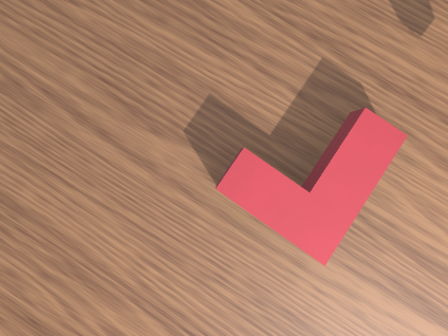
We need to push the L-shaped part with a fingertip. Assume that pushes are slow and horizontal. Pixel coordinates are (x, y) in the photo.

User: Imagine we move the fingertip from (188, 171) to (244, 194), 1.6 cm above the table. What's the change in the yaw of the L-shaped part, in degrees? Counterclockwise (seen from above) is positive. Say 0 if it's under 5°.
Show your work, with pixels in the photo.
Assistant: In the photo, it goes mostly right.
The center of mass is at (312, 185).
The push's line passes below the center of mass.
Pushing right, below the center of mass, turns it counterclockwise.
Answer: 8
